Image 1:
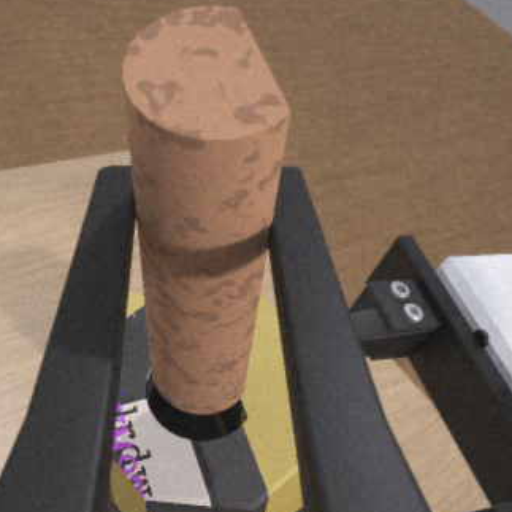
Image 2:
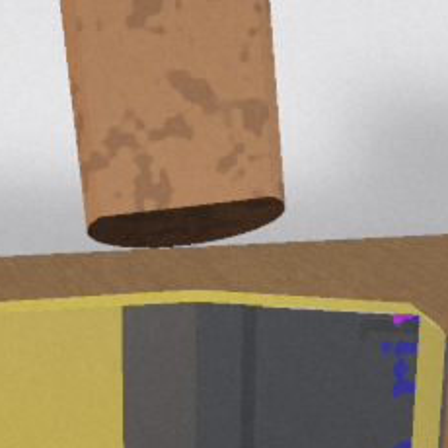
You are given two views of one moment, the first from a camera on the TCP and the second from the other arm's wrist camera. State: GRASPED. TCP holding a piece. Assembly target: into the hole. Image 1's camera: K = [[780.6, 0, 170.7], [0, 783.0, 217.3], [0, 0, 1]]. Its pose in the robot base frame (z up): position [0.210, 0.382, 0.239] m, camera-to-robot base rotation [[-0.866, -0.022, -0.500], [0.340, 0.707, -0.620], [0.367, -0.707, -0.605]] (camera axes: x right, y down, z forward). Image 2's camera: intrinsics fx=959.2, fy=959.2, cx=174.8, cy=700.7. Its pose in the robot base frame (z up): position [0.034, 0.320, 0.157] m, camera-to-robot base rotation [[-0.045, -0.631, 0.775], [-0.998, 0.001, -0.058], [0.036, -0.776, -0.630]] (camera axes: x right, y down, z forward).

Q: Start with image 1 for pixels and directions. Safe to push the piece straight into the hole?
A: Not yet. Swing the piece's rear end 7 deg away from the camera, pivoting on its tip. Then guide it straight in.
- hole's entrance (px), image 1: (200, 388)
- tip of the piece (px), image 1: (201, 364)
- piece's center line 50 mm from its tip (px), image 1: (208, 213)
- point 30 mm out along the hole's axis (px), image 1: (204, 301)
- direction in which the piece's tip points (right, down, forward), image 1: [0.02, 0.55, 0.83]
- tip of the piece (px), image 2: (185, 222)
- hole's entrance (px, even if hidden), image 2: (187, 329)
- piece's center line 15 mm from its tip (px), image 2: (168, 44)
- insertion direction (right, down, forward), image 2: [0.00, 0.96, 0.26]
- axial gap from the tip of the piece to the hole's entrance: 0.010 m
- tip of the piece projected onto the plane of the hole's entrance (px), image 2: (185, 329)
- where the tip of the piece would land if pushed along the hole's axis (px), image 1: (201, 389)
